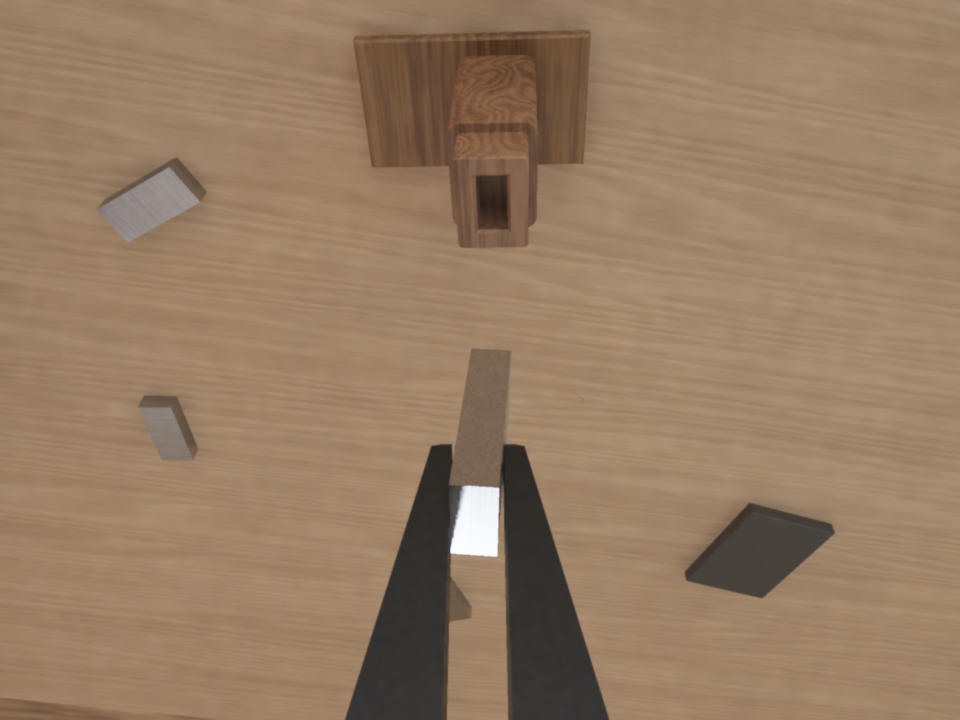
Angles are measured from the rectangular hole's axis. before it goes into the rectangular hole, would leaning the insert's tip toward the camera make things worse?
no

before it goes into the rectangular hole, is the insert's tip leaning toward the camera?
no

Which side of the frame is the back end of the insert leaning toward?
Left

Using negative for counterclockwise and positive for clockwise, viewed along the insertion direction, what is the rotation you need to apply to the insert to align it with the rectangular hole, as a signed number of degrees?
-2.3°

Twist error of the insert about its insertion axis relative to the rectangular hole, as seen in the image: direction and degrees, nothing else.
clockwise 2.3°

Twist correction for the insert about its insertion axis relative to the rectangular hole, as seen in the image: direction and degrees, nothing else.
counterclockwise 2.3°

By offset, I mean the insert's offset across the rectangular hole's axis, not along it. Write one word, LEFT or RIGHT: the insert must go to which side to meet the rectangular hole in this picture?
LEFT

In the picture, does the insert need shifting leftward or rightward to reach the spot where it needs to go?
It needs shifting leftward.

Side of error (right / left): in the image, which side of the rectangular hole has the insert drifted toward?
Right
